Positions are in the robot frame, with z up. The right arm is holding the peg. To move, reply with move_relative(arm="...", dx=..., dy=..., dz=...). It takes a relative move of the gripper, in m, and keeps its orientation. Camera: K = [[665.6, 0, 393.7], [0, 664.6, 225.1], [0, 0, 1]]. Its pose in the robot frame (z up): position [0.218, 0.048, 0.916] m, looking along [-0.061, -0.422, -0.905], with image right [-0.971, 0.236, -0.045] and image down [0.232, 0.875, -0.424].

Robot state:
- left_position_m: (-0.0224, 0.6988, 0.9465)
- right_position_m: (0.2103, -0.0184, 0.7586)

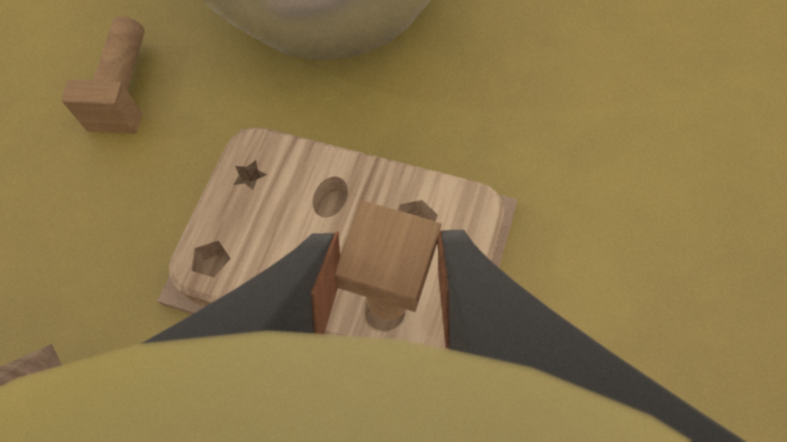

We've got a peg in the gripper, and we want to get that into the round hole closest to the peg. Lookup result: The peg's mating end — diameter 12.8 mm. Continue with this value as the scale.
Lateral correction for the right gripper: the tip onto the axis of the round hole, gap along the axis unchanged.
move_relative(arm="right", dx=0.0016, dy=-0.0007, dz=0.0000)

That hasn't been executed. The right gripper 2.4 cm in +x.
move_relative(arm="right", dx=0.0240, dy=0.0000, dz=0.0000)
